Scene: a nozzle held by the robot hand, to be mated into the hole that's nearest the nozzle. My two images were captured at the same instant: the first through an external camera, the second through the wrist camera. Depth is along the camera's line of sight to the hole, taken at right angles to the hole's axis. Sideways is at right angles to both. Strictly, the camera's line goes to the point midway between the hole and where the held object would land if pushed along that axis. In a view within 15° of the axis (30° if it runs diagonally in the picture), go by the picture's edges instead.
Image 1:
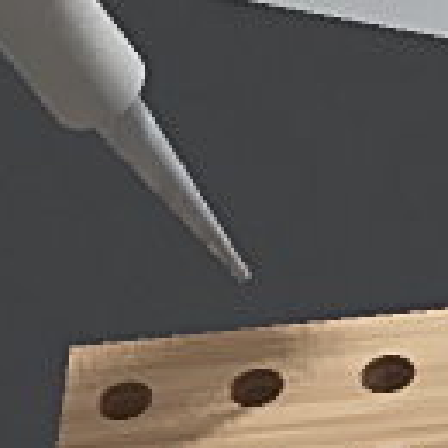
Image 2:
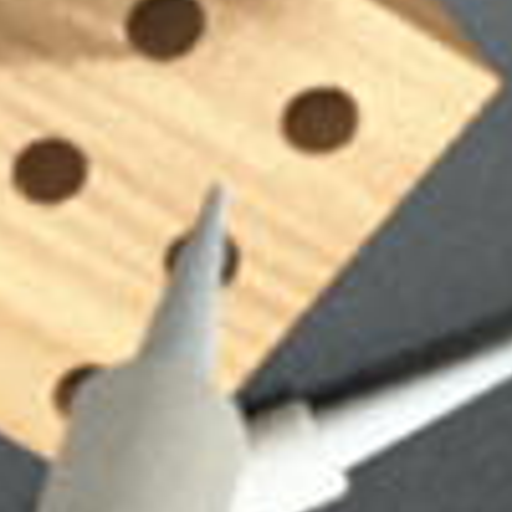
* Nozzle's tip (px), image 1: (244, 277)
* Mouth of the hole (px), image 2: (165, 25)
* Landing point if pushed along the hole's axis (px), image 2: (163, 74)
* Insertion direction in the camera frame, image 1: [0.07, 0.74, 0.67]

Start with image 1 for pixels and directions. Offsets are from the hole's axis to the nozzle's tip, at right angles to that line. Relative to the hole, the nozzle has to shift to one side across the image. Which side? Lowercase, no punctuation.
left

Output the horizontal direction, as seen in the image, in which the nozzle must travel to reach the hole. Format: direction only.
left

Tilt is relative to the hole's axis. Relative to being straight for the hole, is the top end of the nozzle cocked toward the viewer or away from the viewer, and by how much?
Toward the viewer, 6°

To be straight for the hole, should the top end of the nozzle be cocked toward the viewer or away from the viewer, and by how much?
Away from the viewer, 6°
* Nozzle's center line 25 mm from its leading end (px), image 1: (174, 186)
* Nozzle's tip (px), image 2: (217, 190)

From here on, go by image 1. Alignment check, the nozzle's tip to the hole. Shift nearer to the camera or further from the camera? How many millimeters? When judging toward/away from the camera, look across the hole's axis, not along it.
6 mm further
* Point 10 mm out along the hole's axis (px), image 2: (182, 60)
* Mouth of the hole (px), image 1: (256, 387)
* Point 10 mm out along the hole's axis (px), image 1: (245, 345)
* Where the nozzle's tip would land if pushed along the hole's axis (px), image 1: (276, 406)
